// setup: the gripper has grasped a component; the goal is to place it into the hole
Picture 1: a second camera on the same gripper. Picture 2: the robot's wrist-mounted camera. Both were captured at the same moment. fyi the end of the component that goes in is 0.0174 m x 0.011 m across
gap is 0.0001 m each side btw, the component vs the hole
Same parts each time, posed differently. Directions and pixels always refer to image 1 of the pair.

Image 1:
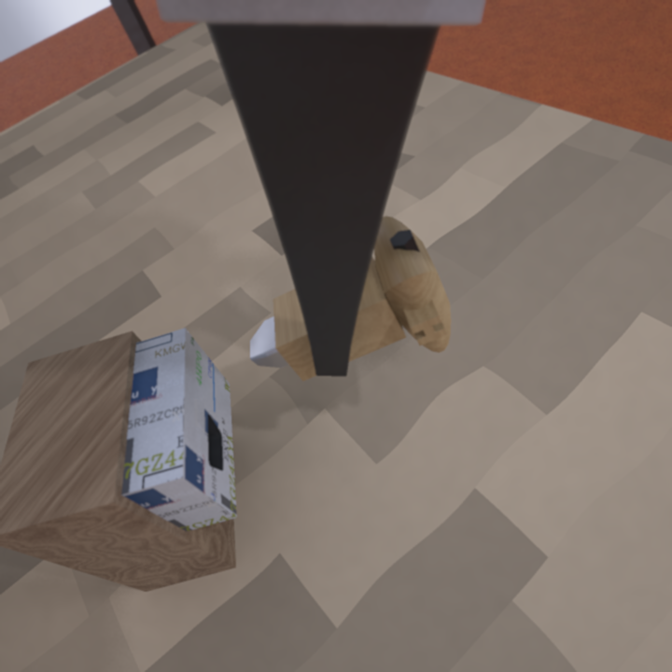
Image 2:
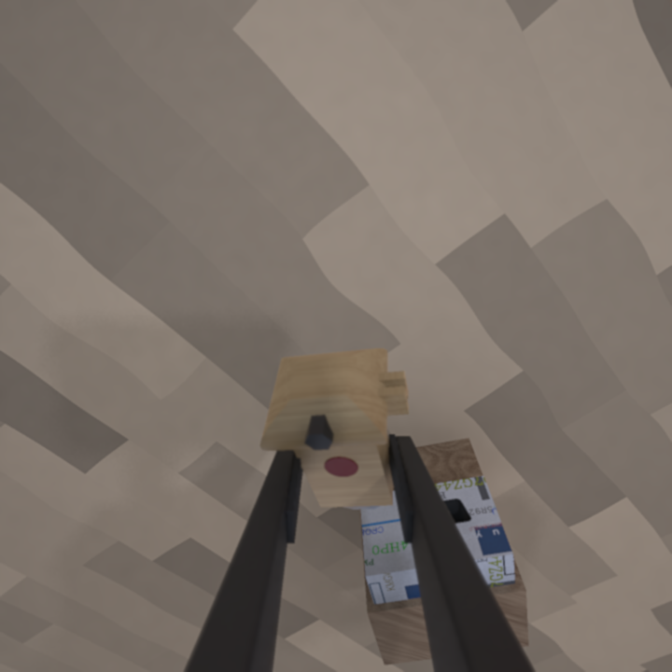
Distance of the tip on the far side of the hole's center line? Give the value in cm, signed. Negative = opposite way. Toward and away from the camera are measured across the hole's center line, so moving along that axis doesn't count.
1.37
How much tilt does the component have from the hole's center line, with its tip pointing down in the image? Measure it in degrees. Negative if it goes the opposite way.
6
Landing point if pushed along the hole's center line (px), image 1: (209, 367)

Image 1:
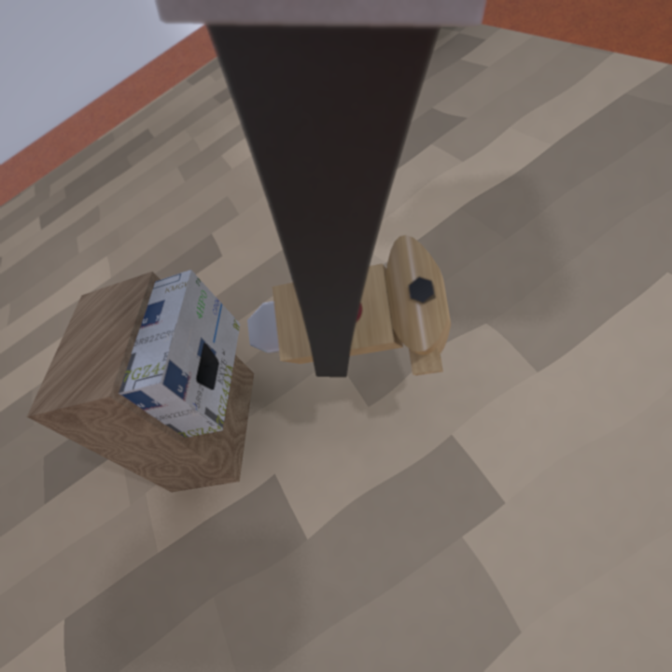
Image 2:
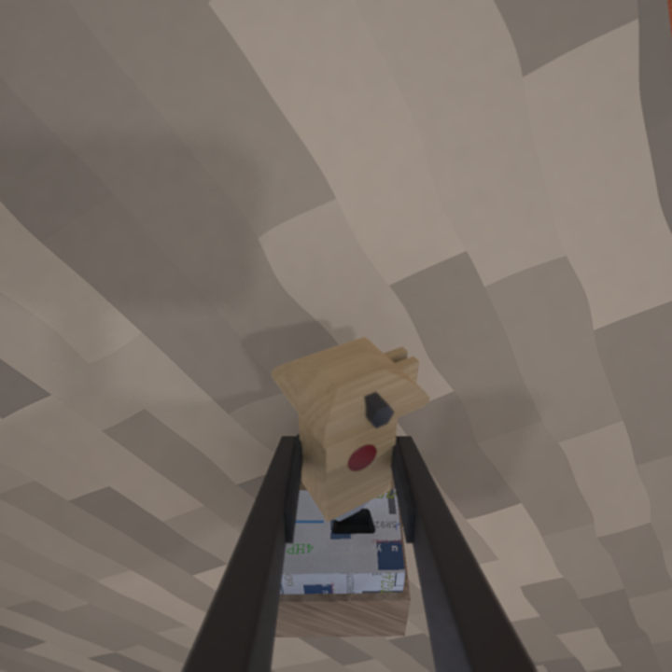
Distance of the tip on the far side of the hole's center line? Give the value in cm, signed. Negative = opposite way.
-0.49
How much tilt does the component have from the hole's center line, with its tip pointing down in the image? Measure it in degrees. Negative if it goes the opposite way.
-4
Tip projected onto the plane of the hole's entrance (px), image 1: (195, 348)

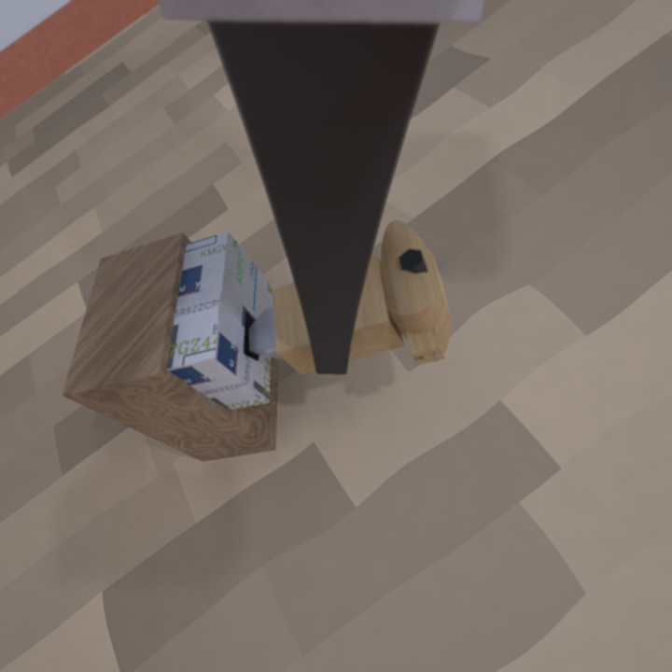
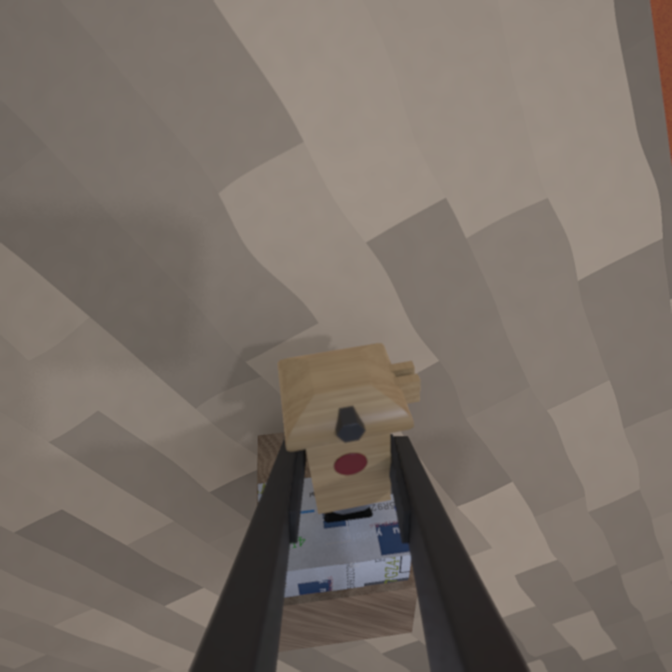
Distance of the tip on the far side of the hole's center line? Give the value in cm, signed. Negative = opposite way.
-0.11
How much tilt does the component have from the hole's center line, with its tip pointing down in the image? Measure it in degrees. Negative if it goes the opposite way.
3
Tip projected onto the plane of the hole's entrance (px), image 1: (251, 342)

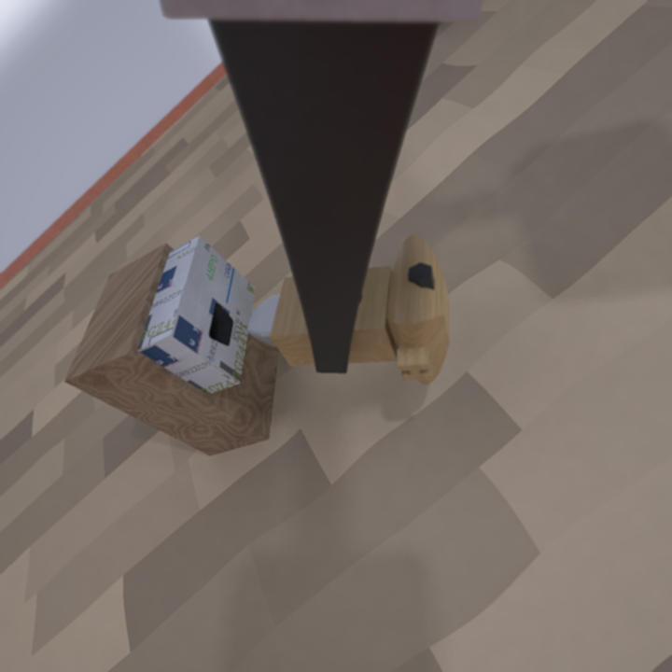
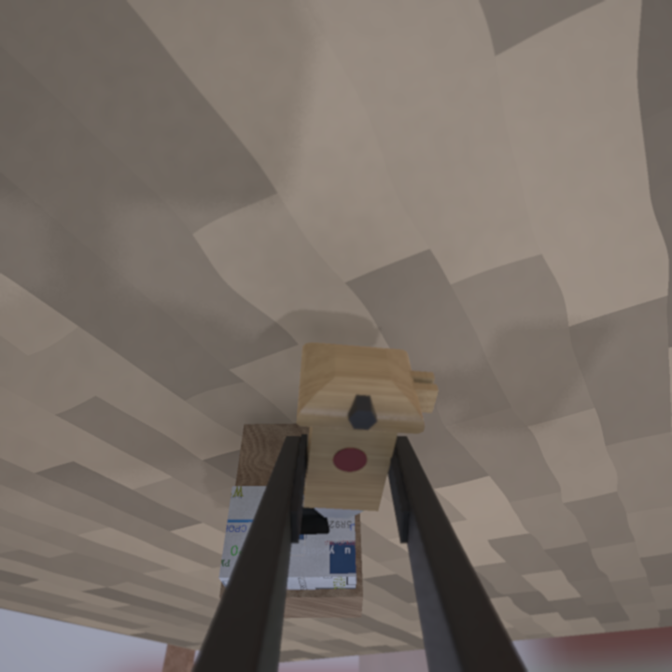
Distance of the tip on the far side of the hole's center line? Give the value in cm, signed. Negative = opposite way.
-1.21
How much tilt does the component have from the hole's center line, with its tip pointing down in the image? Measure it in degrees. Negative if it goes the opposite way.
-16
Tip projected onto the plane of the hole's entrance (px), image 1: (207, 343)

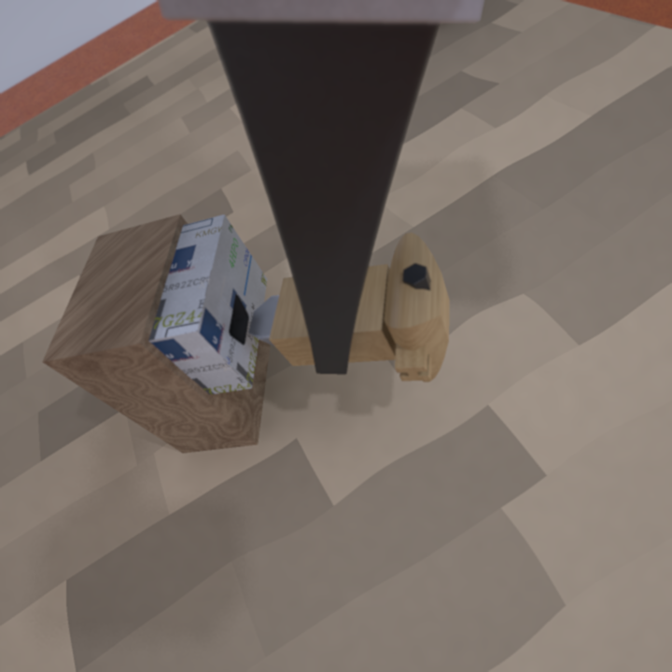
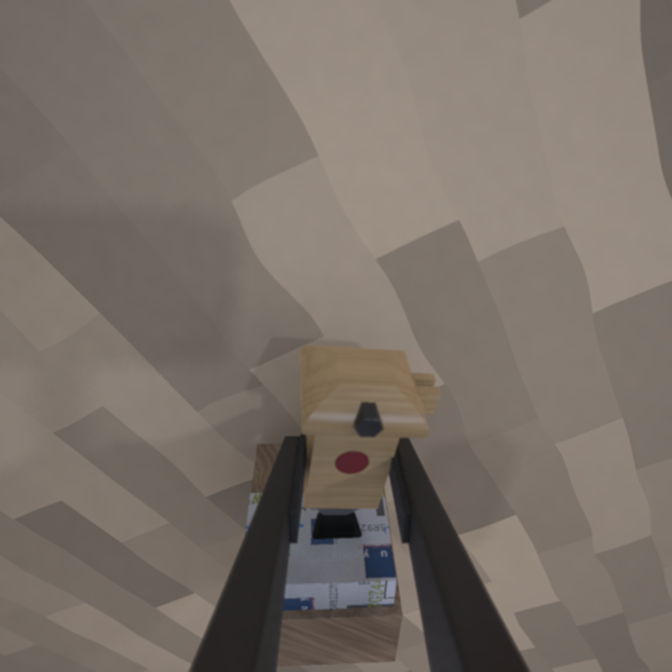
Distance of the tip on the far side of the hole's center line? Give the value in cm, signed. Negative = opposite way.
0.37
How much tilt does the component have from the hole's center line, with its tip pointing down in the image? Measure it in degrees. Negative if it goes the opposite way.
-4
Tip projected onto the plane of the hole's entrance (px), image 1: (245, 327)

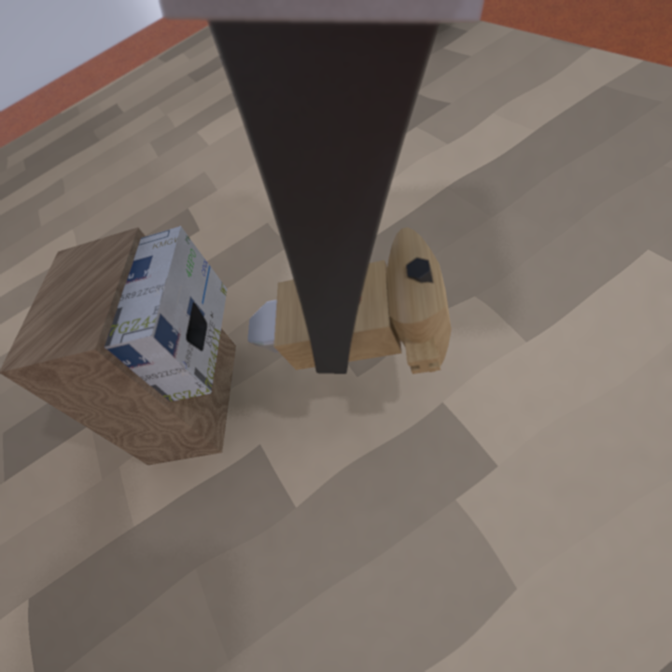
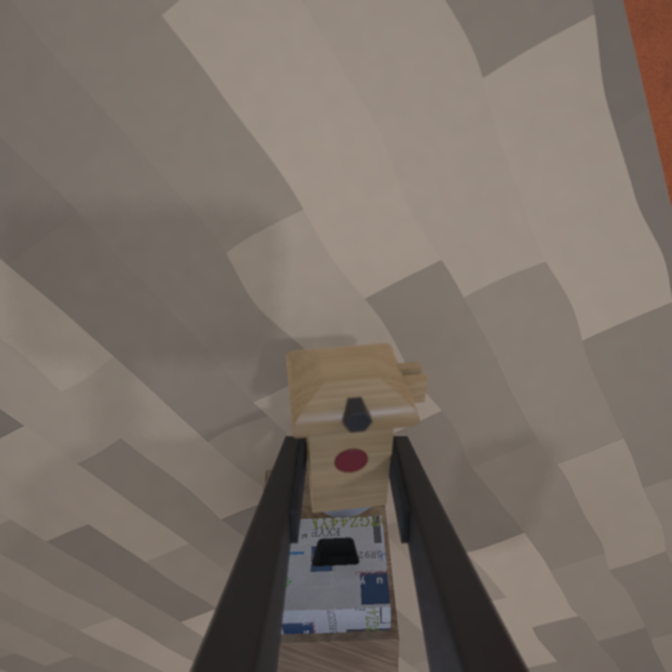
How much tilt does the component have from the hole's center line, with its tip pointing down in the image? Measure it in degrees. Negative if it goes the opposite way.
-2
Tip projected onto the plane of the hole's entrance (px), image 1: (200, 345)
